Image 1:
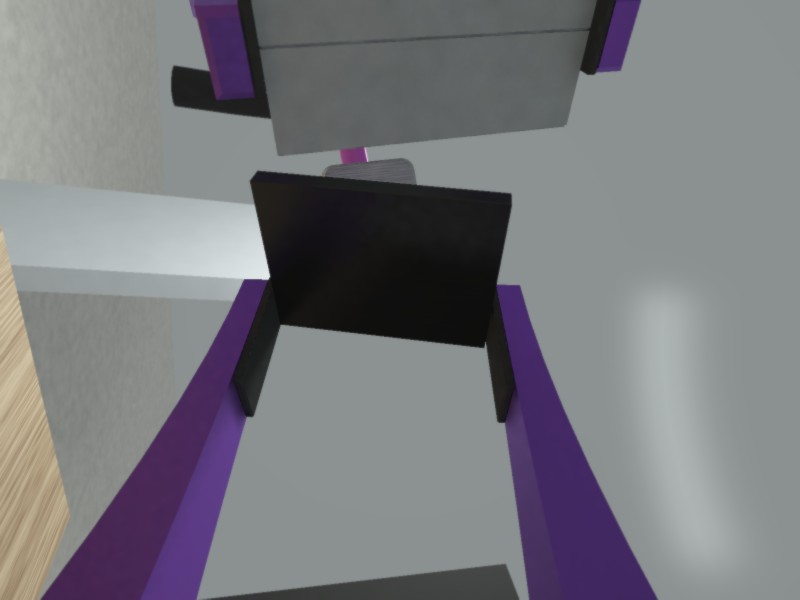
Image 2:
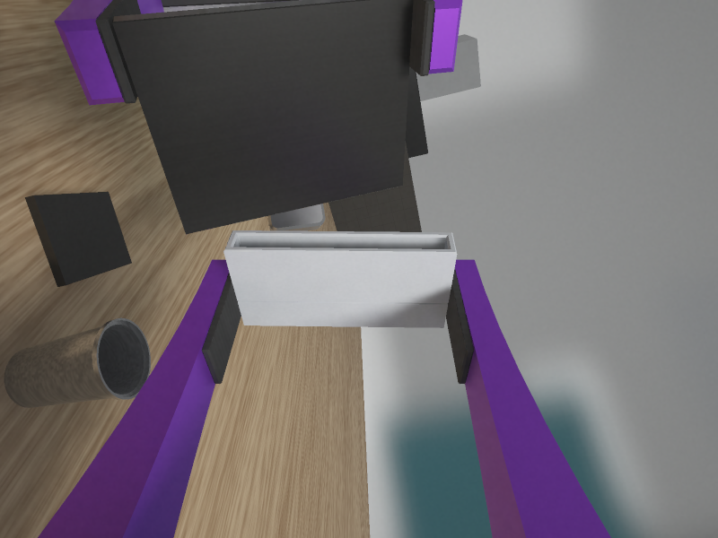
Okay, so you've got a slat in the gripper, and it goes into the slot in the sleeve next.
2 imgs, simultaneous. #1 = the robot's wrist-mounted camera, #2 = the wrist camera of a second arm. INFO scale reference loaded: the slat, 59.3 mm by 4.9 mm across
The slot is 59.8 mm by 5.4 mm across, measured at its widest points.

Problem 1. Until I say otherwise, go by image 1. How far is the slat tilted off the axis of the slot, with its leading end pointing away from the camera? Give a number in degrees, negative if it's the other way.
0.1
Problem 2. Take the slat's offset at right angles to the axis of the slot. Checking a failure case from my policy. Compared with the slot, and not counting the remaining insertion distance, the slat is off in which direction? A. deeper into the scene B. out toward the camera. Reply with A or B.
B
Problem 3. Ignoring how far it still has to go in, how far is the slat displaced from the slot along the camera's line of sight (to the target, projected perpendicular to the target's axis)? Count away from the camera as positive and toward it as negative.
-5.1 mm
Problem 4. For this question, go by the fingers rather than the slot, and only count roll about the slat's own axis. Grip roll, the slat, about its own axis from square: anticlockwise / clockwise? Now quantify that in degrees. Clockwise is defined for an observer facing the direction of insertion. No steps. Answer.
anticlockwise, 6.8°
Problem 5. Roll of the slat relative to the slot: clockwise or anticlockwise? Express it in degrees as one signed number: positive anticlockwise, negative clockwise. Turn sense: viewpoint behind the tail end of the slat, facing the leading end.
23.3
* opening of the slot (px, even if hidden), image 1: (424, 132)
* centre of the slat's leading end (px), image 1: (379, 186)
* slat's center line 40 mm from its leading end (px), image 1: (381, 313)
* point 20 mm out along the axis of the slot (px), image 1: (421, 210)
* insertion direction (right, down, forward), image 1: [0.02, -0.74, -0.67]
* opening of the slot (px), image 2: (340, 240)
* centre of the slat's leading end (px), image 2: (299, 204)
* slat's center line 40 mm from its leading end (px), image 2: (279, 43)
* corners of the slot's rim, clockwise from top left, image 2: (237, 233), (446, 236), (448, 247), (232, 245)
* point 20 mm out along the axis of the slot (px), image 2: (337, 178)
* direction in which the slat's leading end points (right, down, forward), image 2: [0.01, 0.75, 0.66]
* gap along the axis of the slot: 10.7 mm
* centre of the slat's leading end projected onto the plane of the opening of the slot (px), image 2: (303, 235)
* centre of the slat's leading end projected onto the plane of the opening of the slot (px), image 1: (378, 141)
